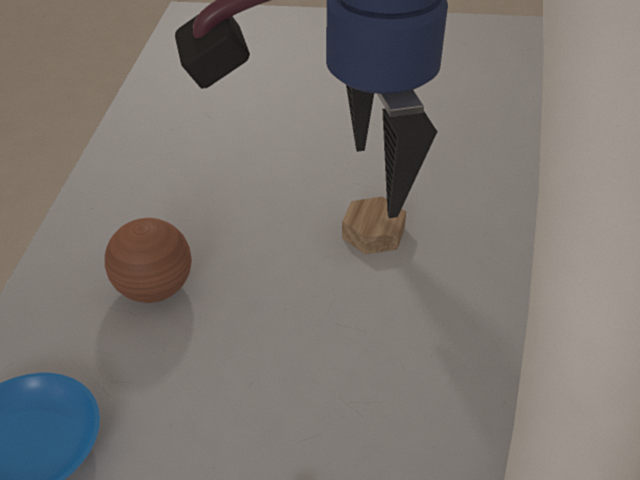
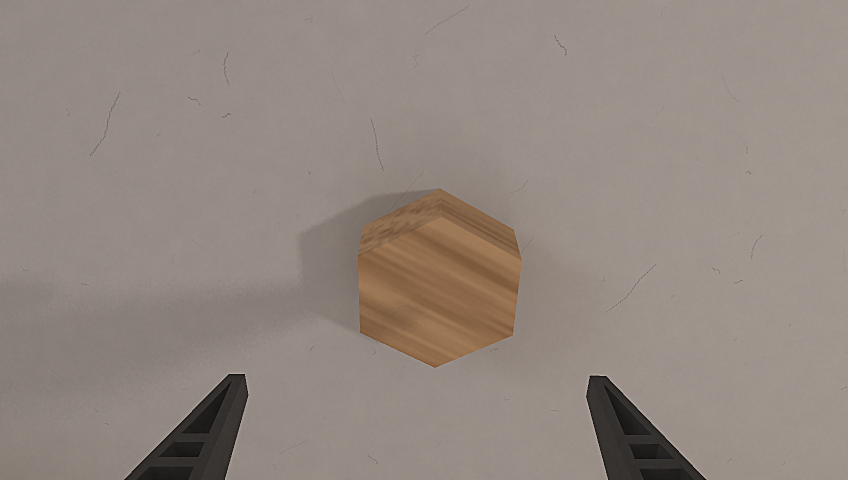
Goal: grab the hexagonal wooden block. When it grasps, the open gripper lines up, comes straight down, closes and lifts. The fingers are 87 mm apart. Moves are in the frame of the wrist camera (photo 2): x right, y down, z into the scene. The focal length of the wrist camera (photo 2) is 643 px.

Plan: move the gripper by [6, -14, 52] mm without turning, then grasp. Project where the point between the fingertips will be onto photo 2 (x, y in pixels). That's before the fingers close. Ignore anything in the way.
[436, 307]

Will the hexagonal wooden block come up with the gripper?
Yes.
